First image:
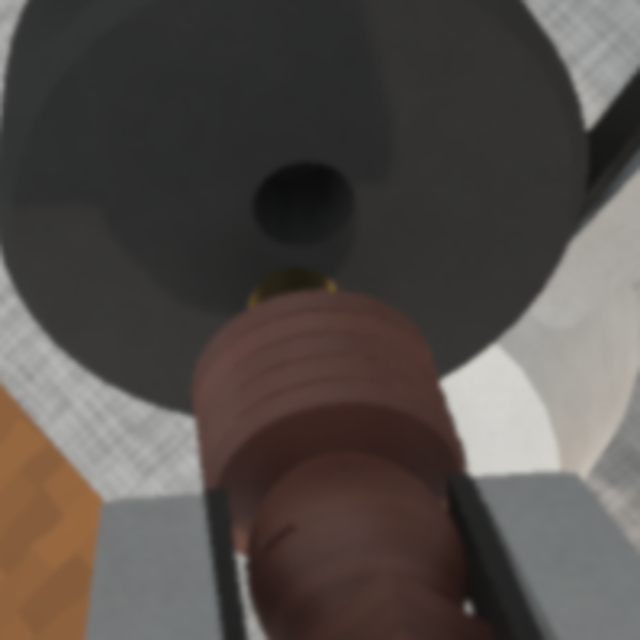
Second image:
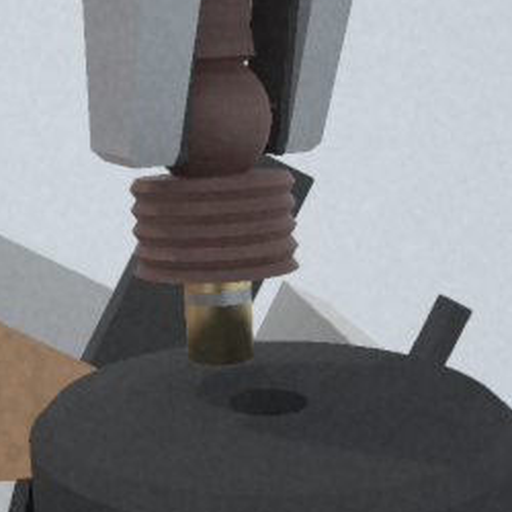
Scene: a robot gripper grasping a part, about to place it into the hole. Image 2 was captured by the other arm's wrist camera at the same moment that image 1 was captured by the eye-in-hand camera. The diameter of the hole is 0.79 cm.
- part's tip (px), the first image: (293, 301)
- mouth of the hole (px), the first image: (303, 204)
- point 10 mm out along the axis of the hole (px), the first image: (325, 287)
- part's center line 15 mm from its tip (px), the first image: (326, 447)
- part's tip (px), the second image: (221, 356)
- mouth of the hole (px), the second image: (267, 401)
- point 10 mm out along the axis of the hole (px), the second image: (261, 300)
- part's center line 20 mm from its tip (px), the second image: (210, 166)
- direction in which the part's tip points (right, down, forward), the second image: [0.06, 1.00, 0.03]
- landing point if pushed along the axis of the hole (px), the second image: (223, 385)
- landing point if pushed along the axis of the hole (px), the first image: (287, 276)
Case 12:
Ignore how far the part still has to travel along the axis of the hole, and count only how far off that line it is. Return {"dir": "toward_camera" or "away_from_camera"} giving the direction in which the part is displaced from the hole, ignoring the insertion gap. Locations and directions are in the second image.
{"dir": "away_from_camera"}
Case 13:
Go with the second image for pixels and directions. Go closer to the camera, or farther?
Closer.
